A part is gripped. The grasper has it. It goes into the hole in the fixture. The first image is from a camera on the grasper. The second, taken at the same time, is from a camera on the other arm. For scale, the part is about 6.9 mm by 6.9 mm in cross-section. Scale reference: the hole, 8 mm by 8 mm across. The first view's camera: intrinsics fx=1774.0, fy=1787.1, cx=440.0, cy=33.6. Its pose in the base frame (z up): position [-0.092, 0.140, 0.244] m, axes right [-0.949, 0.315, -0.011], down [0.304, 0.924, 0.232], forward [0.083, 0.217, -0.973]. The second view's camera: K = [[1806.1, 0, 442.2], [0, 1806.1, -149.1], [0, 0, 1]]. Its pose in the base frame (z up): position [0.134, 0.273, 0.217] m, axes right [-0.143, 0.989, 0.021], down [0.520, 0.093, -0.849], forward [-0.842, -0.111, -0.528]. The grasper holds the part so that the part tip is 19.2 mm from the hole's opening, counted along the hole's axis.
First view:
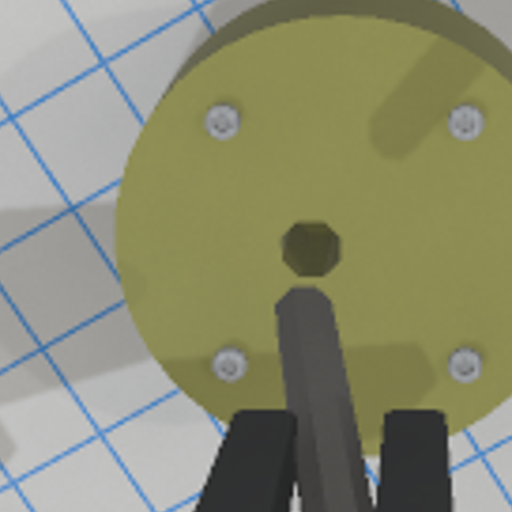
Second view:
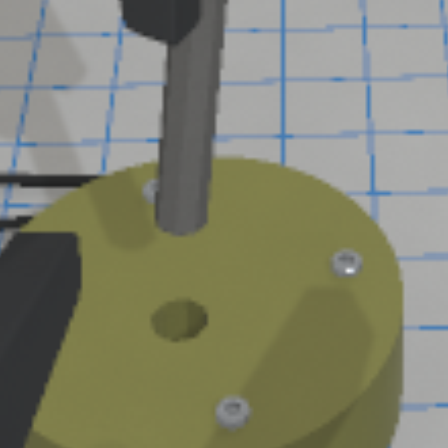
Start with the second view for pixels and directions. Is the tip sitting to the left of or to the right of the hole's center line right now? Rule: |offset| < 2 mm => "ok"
ok
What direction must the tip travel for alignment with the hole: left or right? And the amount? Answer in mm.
1.1 mm left
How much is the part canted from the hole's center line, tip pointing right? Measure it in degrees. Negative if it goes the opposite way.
-7
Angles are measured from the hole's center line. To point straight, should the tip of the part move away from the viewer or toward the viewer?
away
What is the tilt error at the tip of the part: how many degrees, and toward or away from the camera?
6° toward the camera
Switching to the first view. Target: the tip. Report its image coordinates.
[303, 311]
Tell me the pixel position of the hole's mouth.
[311, 249]
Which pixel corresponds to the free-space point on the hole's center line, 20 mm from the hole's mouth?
[297, 306]
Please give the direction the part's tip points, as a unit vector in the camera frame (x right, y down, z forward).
[-0.14, -0.27, 0.95]
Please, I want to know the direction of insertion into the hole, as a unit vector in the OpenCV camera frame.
[0.01, -0.23, 0.97]
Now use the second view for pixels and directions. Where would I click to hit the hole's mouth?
[179, 320]
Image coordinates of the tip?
[180, 221]
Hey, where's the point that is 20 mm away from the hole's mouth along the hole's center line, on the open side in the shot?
[171, 217]
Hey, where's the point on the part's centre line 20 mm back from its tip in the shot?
[190, 101]
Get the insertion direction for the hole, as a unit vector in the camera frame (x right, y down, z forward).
[-0.02, 0.85, 0.53]
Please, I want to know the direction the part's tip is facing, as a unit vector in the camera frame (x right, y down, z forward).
[-0.13, 0.90, 0.42]
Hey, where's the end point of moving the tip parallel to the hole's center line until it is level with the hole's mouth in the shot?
[187, 319]
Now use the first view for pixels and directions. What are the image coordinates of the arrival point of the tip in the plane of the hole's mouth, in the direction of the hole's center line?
[315, 255]
